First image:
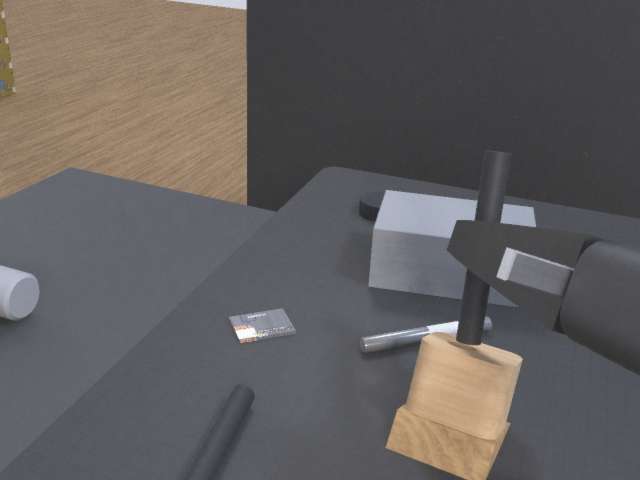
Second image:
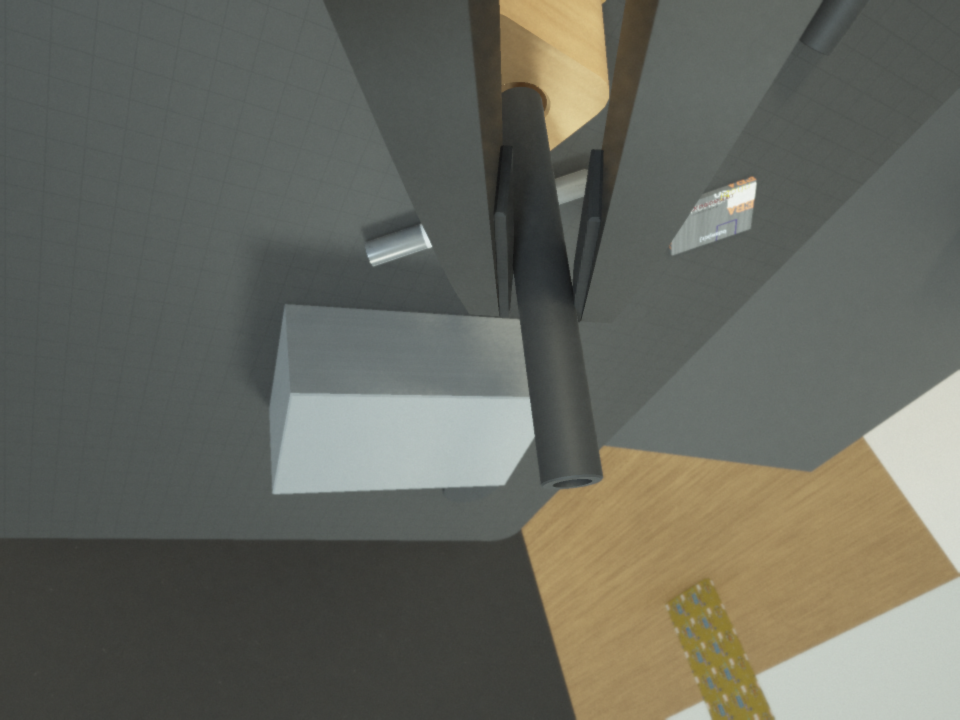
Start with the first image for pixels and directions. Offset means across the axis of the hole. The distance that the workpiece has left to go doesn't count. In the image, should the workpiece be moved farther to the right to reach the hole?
No
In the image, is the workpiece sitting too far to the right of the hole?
Yes
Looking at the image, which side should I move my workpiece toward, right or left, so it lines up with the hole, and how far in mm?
Left, 1.8 mm
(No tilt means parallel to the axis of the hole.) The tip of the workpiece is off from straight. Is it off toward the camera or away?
away
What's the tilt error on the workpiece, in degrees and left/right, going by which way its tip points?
5° right
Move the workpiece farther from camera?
Yes
